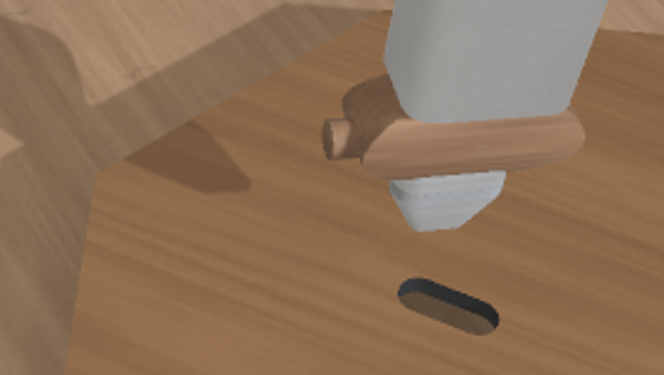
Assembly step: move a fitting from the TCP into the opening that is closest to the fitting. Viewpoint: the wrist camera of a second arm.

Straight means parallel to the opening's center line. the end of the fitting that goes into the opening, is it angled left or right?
left
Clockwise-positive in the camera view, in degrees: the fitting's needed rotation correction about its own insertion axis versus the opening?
39°
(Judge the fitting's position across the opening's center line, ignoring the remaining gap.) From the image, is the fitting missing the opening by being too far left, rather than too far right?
Yes
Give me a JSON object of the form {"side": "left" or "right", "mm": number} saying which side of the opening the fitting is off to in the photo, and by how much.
{"side": "left", "mm": 4}
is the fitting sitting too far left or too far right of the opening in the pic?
too far left
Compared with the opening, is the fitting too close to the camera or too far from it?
Too close
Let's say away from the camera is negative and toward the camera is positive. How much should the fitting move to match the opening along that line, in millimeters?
-1 mm
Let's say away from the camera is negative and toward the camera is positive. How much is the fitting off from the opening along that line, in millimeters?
+1 mm
